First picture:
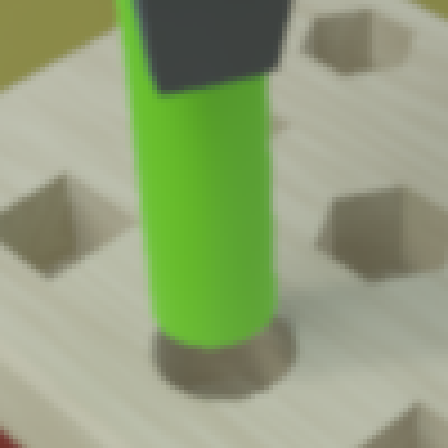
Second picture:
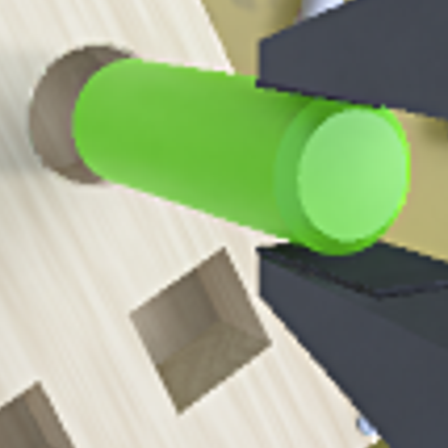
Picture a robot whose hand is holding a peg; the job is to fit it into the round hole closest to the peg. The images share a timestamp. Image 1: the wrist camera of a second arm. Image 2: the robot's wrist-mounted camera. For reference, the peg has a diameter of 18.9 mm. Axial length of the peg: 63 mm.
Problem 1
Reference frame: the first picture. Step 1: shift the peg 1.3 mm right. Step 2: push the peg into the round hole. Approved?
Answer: Yes. It's already straight, so go ahead.

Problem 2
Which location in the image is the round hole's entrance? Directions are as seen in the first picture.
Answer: (225, 345)

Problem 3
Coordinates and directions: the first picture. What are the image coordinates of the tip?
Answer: (214, 310)

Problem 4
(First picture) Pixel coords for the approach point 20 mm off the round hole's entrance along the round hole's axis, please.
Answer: (219, 247)

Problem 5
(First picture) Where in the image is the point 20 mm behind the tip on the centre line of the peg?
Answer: (207, 208)

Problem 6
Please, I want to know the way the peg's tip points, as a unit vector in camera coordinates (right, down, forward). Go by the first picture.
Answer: [0.08, 0.71, 0.69]

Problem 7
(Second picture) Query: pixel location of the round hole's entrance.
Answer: (96, 115)

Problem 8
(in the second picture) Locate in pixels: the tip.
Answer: (125, 119)

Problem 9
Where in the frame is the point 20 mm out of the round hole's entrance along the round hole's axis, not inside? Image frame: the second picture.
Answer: (151, 128)

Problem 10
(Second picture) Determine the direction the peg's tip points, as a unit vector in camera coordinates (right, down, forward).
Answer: [-0.49, 0.01, 0.87]

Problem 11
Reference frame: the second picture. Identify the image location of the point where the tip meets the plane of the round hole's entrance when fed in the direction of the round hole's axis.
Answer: (104, 114)

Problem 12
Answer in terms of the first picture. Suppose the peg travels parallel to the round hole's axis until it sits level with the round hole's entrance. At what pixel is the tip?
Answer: (216, 347)
